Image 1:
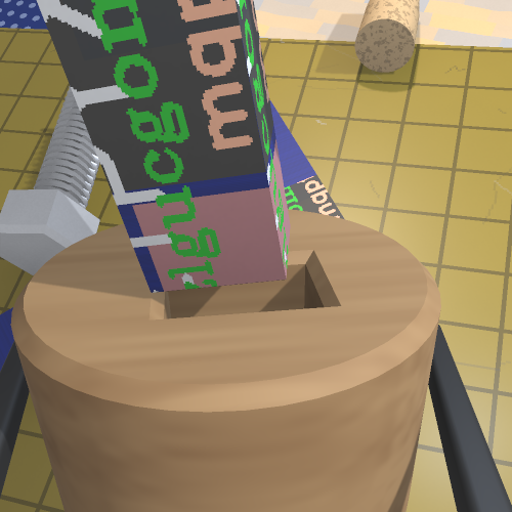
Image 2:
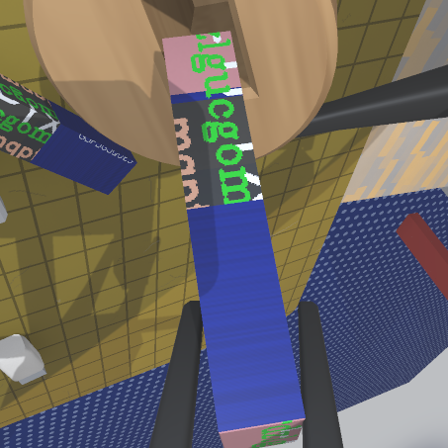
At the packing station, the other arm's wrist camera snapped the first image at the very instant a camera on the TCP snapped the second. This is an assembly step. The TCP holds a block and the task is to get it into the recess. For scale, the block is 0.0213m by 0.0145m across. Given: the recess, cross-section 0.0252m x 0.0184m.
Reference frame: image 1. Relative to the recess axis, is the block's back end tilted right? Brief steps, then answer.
Tip at (223, 259)
30 mm back along its center line: (170, 63)
If it were straight, that would be at (210, 48)
The difference has a component of 39.3 px left
At about 7.76 px/mm, that's 39.3 / 7.76 = 5.1 mm
Its back end leans asin(5.1 / 30) = 10° that way, so its tip points right
So: no
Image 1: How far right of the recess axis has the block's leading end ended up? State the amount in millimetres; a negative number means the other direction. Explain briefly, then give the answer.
Tip at (223, 259), recess at (240, 281)
Gap along the axis ≈ 4.2 mm
Pushed straight in, it lands at (224, 282)
Its miss has a component of 15.7 px left
Scale that way ≈ 6.06 px/mm
Offset = 15.7 / 6.06 = 2.6 mm
So: -2.6
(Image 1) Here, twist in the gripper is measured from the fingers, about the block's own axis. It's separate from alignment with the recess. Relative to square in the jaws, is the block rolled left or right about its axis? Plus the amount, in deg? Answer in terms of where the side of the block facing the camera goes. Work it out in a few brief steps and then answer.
Across its tip, its midline runs from (160, 265) to (288, 252)
Square in the fingers, that would run from (160, 266) to (288, 251)
So it's rolled about 1° left
So: 1 degree left
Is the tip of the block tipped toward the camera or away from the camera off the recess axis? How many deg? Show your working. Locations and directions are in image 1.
If it were straight, the block would be seen about 67° from end-on
It's seen about 57° from end-on
Its back end leans 67 - 57 = 10° toward the camera, so its tip points away from the camera
So: 10 degrees away
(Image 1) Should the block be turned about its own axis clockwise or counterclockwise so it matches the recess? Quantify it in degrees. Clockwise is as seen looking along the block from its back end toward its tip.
12 degrees counterclockwise
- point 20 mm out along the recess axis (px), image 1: (234, 156)
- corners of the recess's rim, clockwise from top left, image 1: (164, 263), (305, 254), (326, 301), (161, 313)
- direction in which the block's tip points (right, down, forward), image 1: [0.19, 0.70, 0.69]
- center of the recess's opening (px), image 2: (198, 51)
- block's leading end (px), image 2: (201, 73)
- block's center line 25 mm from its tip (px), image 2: (216, 164)
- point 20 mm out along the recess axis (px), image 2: (189, 112)
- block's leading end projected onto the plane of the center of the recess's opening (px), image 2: (202, 61)
